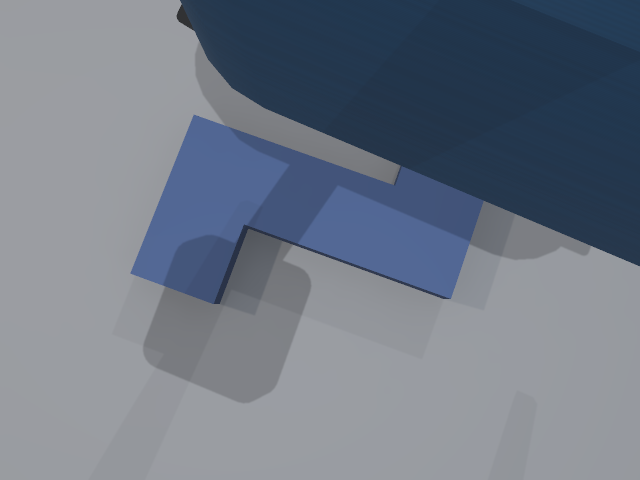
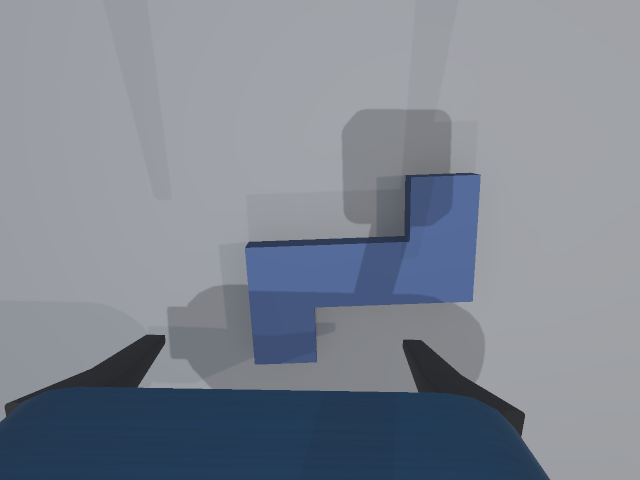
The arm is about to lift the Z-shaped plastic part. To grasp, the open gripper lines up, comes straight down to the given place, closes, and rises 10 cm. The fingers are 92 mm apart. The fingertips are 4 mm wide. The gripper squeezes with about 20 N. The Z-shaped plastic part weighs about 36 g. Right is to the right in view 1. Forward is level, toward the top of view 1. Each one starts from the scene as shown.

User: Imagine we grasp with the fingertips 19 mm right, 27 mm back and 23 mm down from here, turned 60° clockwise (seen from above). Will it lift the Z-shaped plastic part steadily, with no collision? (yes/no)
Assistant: no

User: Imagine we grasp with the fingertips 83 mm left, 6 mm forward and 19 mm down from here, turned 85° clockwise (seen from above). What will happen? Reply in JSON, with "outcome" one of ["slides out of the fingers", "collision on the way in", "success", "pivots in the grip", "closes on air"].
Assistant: {"outcome": "slides out of the fingers"}

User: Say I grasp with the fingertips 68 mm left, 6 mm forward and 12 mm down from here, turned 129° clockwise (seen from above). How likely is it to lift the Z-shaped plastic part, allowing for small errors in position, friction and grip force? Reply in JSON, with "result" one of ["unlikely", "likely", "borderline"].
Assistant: {"result": "unlikely"}

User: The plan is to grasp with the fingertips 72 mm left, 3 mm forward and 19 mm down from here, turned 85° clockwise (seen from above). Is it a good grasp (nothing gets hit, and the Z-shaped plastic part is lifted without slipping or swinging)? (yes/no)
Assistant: yes

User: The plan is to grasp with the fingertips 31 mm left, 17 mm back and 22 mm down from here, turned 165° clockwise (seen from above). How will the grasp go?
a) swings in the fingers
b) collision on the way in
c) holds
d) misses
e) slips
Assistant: b

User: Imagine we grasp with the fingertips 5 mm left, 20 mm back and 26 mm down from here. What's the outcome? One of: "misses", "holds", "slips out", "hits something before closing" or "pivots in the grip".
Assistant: hits something before closing

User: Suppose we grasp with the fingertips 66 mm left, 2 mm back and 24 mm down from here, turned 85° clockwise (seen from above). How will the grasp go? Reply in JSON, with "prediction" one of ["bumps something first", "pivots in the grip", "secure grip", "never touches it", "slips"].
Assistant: {"prediction": "secure grip"}

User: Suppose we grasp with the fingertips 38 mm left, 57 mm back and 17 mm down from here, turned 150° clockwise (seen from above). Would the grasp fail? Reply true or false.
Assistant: true

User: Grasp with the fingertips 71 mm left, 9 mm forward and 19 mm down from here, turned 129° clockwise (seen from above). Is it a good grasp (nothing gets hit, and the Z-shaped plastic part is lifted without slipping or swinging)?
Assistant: No

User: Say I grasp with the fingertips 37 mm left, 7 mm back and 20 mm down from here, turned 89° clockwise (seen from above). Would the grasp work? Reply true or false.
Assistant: true

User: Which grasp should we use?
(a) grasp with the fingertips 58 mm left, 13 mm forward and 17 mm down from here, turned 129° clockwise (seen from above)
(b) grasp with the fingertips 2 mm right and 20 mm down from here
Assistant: (b)
